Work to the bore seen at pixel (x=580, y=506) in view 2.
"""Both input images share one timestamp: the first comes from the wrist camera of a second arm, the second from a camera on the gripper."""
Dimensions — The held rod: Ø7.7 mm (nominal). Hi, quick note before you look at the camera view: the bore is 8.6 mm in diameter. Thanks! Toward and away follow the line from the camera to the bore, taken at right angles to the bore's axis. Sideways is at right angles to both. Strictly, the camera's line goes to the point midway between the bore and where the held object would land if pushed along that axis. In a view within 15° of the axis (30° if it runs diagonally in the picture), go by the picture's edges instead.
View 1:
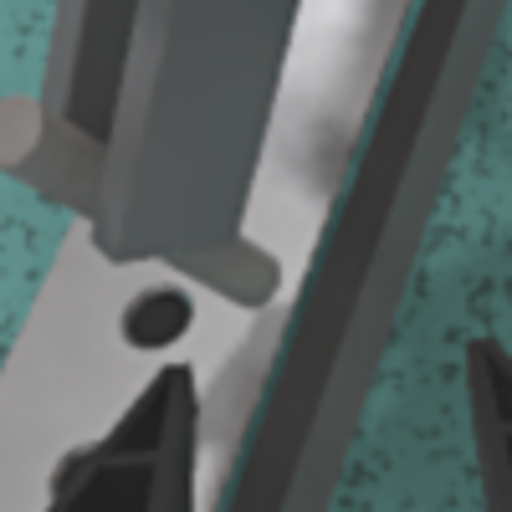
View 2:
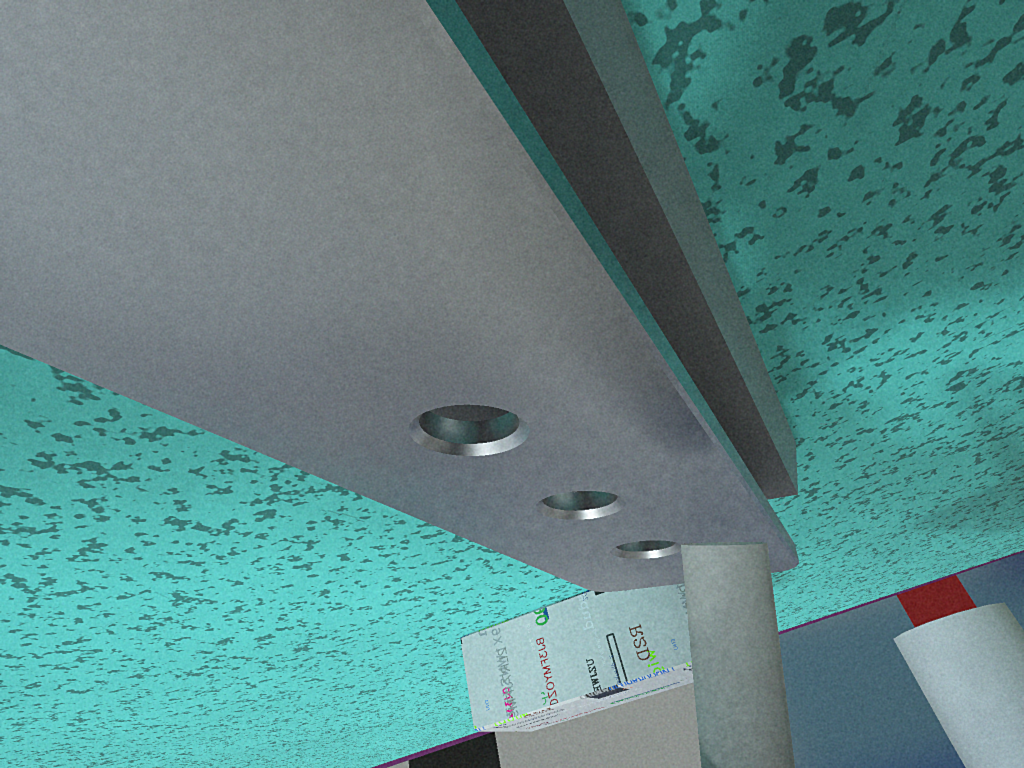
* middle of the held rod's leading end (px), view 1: (255, 279)
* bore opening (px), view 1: (157, 316)
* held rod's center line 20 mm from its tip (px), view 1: (163, 224)
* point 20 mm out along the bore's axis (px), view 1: (94, 230)
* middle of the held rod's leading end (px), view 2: (723, 543)
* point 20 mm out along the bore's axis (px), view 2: (595, 704)
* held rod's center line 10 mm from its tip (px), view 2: (735, 659)
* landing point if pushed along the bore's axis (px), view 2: (709, 470)
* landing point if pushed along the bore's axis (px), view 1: (273, 310)

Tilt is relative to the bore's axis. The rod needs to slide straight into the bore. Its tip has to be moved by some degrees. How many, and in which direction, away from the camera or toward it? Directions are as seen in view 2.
16 degrees, away from the camera.

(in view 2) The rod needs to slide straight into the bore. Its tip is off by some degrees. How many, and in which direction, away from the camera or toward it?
16 degrees, toward the camera.

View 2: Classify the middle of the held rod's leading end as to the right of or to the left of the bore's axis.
right

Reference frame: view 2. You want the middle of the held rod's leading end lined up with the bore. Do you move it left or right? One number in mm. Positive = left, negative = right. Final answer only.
13.8

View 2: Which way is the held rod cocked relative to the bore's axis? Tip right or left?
right

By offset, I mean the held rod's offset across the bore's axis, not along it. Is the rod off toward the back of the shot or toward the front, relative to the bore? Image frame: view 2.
Toward the front

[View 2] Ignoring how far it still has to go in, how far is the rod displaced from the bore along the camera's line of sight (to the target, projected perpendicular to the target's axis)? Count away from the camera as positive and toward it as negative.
-7.8 mm
